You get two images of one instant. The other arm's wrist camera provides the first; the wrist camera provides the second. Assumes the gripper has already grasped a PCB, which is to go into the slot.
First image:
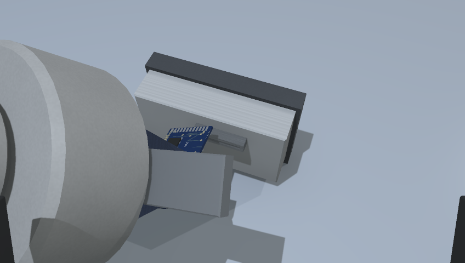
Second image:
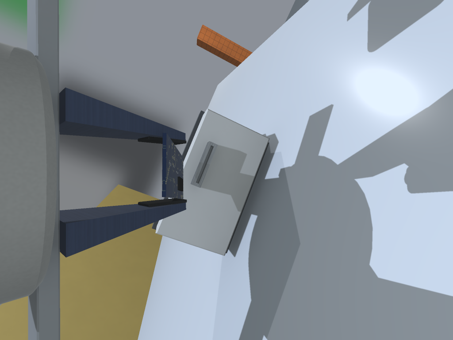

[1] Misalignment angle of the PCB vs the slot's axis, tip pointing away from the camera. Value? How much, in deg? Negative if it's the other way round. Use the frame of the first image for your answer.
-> 13
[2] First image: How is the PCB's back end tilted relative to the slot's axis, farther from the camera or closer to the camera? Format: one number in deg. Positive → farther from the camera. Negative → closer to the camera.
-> -13
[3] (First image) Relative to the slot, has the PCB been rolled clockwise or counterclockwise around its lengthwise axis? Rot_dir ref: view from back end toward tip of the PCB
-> counterclockwise
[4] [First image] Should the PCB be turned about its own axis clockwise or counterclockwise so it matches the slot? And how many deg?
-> 23 degrees clockwise
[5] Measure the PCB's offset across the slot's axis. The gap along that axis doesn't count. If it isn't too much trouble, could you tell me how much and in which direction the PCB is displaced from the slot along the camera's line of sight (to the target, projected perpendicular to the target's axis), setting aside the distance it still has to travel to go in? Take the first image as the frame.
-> 6.2 mm toward the camera
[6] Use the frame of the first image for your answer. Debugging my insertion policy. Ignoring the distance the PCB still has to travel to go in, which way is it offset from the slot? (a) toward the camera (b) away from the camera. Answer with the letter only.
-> a
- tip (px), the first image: (191, 128)
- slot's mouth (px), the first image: (217, 141)
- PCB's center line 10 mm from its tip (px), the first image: (184, 139)
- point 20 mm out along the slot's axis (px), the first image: (204, 170)
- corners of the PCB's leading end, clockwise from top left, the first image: (170, 128), (212, 125), (213, 127), (171, 130)
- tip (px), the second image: (182, 178)
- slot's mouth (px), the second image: (204, 164)
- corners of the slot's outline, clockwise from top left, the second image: (210, 145), (213, 146), (198, 183), (195, 182)
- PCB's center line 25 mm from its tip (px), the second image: (176, 173)
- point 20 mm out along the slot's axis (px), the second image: (210, 163)
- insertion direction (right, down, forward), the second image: [-0.25, 0.00, 0.97]
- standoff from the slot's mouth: 3.0 mm
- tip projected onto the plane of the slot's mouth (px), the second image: (181, 177)
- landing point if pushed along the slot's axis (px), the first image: (193, 123)
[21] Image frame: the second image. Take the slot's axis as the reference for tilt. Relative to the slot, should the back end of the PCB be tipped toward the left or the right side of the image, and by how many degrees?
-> Toward the right side, 11 degrees
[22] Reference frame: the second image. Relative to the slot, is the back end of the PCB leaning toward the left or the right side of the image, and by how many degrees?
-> Toward the left side, 11 degrees
